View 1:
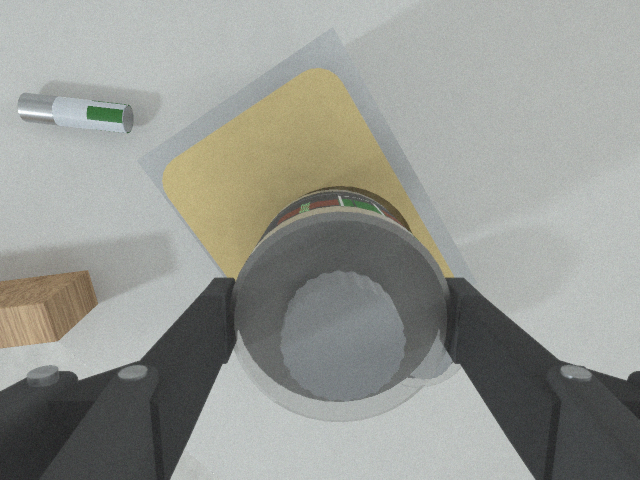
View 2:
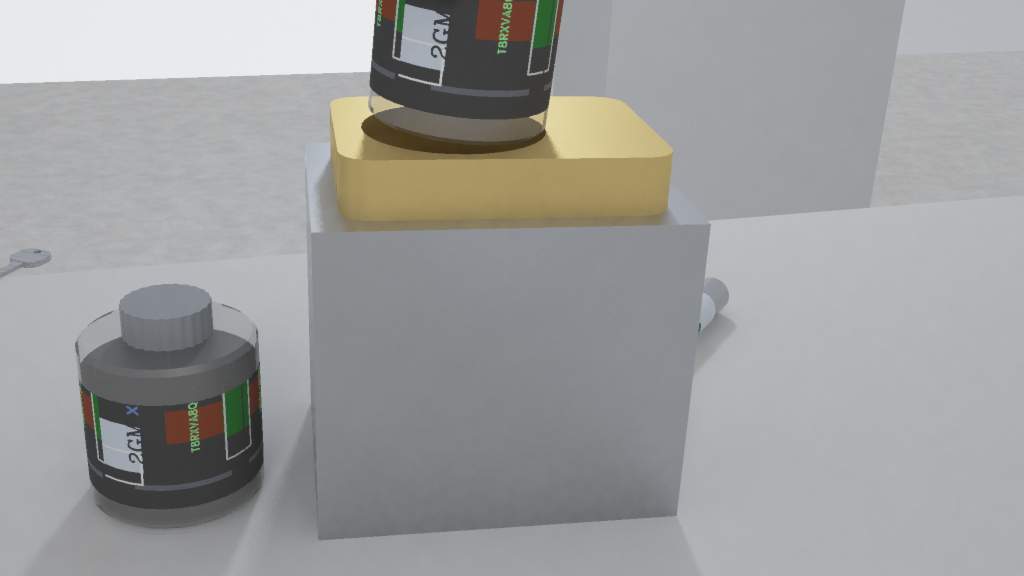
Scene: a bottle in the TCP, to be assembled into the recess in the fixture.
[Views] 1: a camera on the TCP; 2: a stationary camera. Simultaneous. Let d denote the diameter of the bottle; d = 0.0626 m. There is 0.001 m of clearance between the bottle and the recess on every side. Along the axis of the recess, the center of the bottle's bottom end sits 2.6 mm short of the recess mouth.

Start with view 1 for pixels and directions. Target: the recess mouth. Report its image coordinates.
(339, 262)
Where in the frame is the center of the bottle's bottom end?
(333, 264)
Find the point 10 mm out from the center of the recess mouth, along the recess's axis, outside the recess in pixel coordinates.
(341, 270)
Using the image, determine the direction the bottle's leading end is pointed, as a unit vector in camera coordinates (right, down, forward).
[0.00, -0.21, 0.98]
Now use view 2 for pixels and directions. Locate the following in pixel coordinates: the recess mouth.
(453, 127)
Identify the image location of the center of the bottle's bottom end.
(456, 118)
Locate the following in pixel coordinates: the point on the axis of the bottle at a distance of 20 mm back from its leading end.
(463, 62)
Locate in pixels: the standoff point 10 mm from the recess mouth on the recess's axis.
(454, 99)
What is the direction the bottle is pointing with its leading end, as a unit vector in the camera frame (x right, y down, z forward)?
[-0.13, 0.91, 0.40]
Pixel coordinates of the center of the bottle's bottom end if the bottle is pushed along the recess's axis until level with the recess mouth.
(456, 125)
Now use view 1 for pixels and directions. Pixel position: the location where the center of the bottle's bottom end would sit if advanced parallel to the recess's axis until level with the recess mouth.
(333, 262)
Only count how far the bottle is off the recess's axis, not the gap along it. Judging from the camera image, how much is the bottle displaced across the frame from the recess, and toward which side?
2.6 mm toward the left
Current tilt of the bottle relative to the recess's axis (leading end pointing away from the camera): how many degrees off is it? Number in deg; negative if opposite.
5
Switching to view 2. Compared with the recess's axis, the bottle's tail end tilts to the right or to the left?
right
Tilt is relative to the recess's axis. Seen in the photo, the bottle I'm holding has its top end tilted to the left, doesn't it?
No
